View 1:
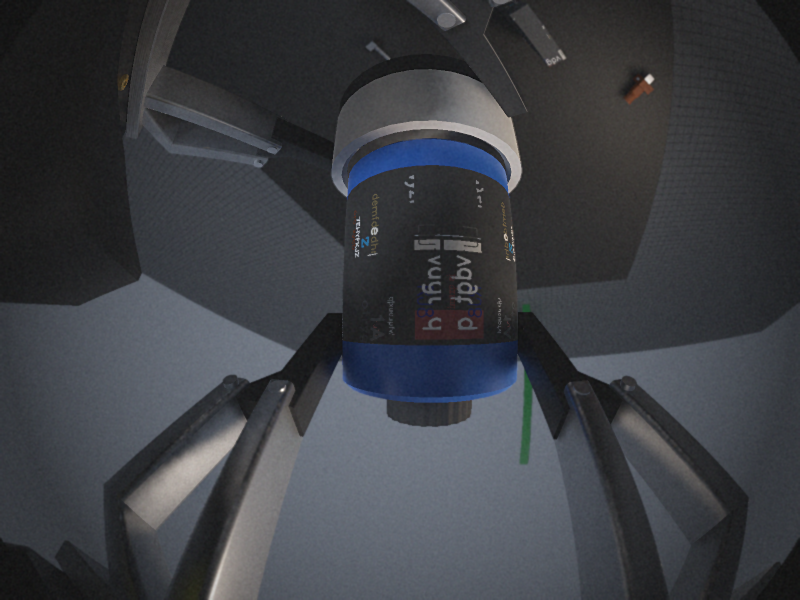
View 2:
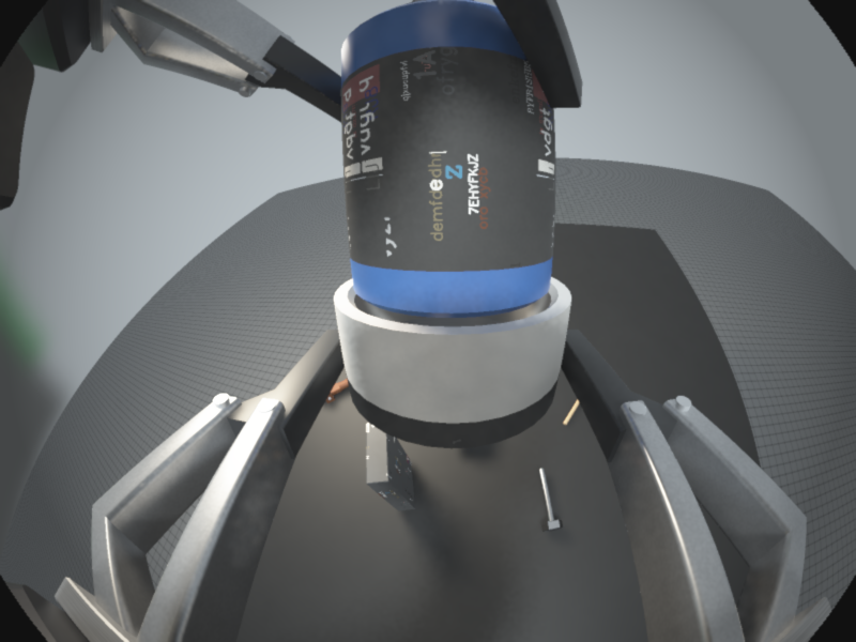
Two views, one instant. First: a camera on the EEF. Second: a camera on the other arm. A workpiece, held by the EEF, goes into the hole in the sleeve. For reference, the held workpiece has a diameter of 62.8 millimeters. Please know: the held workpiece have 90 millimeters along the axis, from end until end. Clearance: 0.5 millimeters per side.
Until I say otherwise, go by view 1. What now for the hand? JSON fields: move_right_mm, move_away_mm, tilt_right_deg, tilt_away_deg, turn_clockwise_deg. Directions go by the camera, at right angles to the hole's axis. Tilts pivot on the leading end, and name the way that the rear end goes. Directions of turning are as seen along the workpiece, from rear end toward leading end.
{"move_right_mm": -0.3, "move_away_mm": 0.1, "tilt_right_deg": 0, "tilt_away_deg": 0, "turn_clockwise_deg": 0}
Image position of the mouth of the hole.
(426, 180)
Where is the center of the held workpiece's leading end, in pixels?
(427, 180)
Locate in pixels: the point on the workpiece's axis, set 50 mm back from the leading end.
(430, 305)
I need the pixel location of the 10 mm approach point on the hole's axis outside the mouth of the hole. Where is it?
(427, 202)
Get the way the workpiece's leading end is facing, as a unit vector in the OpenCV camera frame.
[0.00, -1.00, 0.09]
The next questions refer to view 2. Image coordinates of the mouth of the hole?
(452, 284)
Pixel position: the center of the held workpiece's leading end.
(451, 283)
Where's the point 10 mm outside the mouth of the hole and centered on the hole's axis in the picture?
(452, 253)
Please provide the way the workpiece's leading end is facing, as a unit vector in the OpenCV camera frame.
[0.03, 0.92, 0.39]
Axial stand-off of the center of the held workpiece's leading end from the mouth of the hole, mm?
0.2 mm
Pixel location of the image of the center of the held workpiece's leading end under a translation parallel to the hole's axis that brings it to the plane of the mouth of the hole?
(451, 283)
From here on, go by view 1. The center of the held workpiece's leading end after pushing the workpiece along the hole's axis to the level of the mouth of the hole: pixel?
(427, 180)
